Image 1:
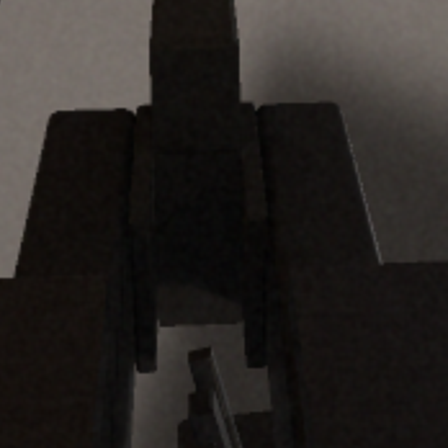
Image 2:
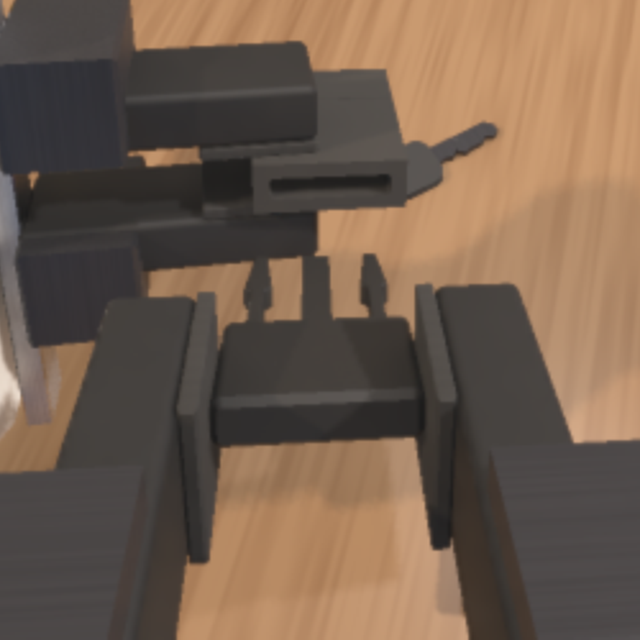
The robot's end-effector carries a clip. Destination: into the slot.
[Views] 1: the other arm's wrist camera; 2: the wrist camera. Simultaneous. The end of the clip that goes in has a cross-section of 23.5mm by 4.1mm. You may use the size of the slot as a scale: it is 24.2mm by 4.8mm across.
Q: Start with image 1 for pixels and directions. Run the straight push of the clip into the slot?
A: Not yet. Swing the clip's rear end 13.4° left, pivoting on its tip. Move the clip 3.9 mm farther from the camera. Then guide it straight in.
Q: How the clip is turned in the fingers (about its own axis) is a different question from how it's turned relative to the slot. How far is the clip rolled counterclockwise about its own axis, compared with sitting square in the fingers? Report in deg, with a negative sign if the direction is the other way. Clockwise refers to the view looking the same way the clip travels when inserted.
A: 0.0
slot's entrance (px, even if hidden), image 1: [198, 249]
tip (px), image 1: [200, 400]
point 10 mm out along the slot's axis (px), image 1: [200, 304]
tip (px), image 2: [315, 265]
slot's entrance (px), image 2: [330, 186]
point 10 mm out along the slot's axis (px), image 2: [333, 215]
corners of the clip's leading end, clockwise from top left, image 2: [254, 257], [376, 252], [376, 274], [255, 279]
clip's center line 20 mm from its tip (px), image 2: [316, 320]
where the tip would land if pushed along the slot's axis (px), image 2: [310, 188]
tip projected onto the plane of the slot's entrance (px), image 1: [197, 267]
